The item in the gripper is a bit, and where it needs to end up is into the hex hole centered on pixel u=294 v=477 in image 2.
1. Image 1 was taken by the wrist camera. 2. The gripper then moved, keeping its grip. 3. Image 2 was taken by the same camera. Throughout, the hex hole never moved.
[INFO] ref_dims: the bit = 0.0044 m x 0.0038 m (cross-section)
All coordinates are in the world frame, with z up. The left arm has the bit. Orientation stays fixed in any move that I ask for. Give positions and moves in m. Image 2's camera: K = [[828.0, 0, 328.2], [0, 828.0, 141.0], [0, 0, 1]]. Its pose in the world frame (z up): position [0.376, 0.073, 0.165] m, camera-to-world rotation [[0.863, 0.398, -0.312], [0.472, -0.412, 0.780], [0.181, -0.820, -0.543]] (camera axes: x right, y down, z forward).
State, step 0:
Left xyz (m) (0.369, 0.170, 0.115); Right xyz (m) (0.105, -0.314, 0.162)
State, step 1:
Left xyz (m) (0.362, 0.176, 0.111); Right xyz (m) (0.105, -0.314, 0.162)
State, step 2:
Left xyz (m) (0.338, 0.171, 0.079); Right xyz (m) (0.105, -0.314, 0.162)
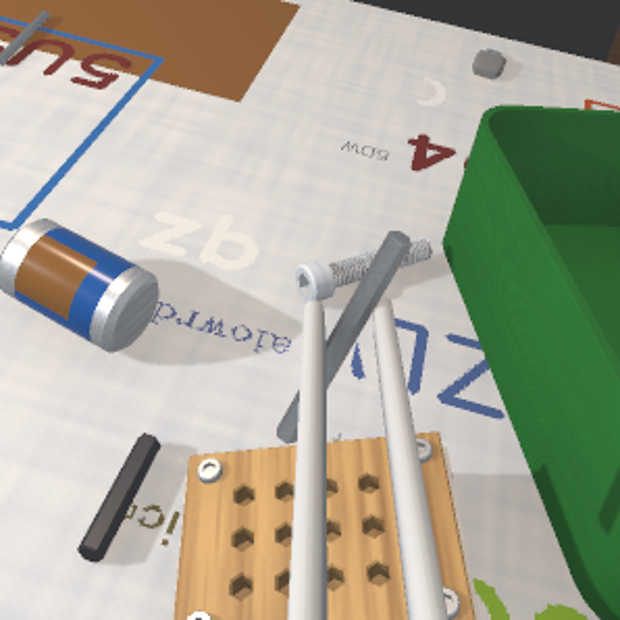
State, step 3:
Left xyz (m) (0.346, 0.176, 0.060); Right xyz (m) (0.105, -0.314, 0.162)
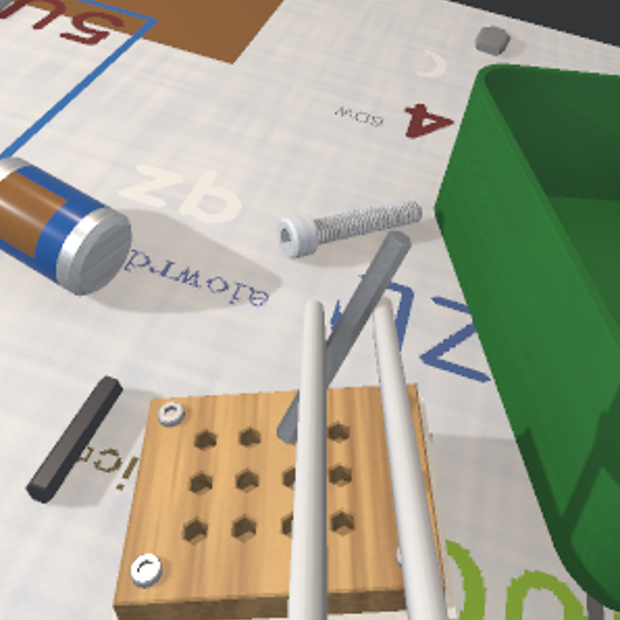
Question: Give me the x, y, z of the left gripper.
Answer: (0.346, 0.176, 0.060)
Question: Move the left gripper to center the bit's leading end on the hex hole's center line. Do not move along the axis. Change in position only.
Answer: (-0.002, 0.004, 0.000)
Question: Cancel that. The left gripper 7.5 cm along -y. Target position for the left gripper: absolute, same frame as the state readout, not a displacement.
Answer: (0.346, 0.101, 0.060)
